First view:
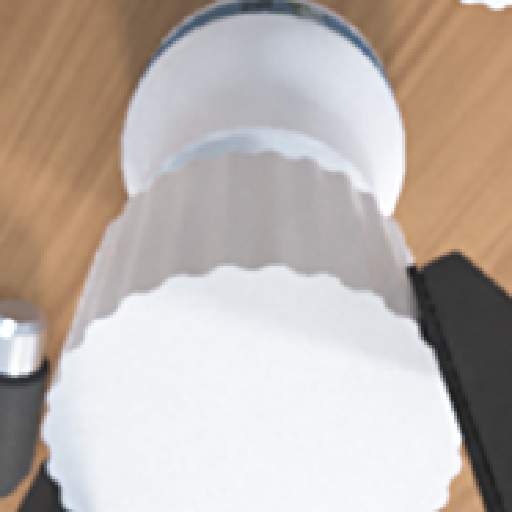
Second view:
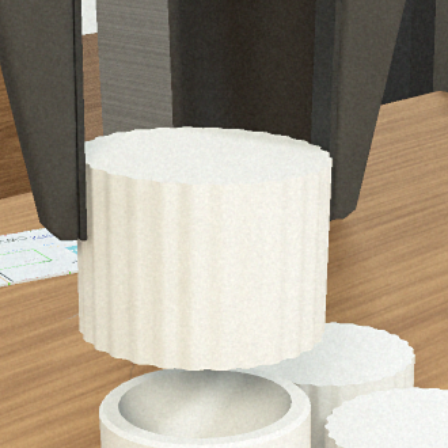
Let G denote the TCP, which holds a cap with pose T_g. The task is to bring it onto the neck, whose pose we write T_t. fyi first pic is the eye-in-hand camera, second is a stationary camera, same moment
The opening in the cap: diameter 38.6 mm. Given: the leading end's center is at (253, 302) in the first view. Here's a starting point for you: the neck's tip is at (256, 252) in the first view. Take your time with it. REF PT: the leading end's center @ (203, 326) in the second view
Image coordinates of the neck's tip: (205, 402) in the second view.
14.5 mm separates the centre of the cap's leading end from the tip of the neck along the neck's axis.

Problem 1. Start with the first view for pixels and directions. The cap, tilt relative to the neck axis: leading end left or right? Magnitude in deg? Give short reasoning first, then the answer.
Leading end at (253, 302)
30 mm back along its center line: (253, 446)
If it were straight, that would be at (244, 450)
The difference has a component of 9.4 px right
At about 9.75 px/mm, that's 9.4 / 9.75 = 1.0 mm
Its back end leans asin(1.0 / 30) = 2° that way, so its leading end points left
Final answer: 2° left
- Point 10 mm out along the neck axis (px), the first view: (254, 286)
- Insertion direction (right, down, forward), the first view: [0.03, -0.50, 0.87]
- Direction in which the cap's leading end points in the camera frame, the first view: [0.00, -0.48, 0.88]
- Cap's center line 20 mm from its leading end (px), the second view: (203, 215)
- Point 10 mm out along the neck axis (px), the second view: (203, 350)
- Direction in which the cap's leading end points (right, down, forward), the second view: [-0.05, 0.92, 0.38]
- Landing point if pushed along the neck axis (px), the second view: (205, 402)
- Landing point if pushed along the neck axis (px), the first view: (256, 252)
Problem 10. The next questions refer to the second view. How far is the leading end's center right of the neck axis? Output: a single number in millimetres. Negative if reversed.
0.0
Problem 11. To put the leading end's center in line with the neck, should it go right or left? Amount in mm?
0.0 mm
